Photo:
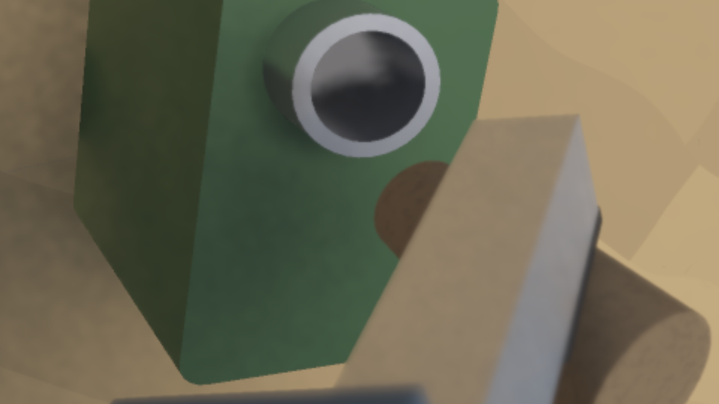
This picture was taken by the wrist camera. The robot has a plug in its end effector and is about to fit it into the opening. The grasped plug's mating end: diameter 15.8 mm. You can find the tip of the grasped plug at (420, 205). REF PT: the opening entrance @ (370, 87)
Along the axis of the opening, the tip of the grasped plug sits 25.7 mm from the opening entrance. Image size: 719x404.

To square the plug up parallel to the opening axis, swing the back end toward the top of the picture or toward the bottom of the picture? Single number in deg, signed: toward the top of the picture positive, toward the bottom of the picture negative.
+7
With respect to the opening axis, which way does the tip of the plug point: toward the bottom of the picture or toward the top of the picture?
up
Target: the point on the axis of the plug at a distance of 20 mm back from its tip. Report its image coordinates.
(522, 284)
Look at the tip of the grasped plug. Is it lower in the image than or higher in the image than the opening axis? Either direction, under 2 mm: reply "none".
lower
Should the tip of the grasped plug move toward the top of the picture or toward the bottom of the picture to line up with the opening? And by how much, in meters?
0.0057 m up
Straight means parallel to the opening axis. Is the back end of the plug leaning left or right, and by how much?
Right, 4°
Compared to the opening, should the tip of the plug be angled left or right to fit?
Right.
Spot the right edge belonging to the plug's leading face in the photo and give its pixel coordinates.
(463, 186)
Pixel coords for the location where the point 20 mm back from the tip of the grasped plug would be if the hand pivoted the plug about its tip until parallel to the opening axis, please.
(510, 273)
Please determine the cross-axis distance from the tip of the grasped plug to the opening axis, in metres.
0.0090
